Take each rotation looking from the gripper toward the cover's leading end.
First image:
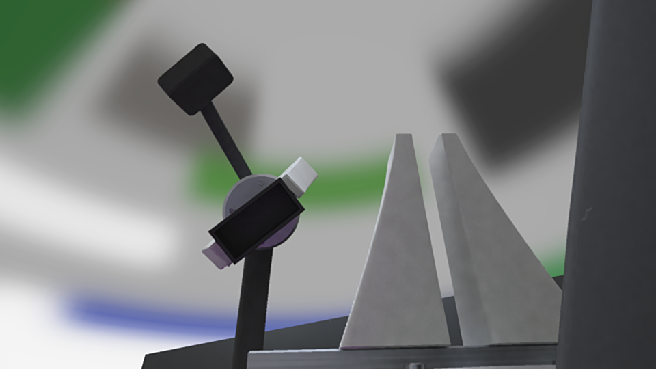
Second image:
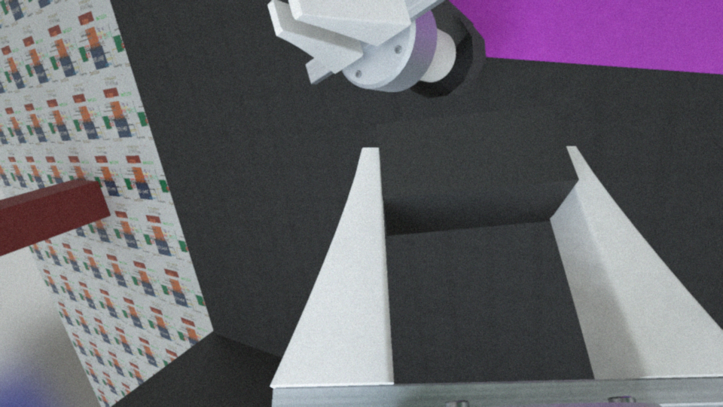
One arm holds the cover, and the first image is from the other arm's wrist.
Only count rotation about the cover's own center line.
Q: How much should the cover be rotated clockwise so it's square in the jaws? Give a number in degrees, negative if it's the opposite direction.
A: 6
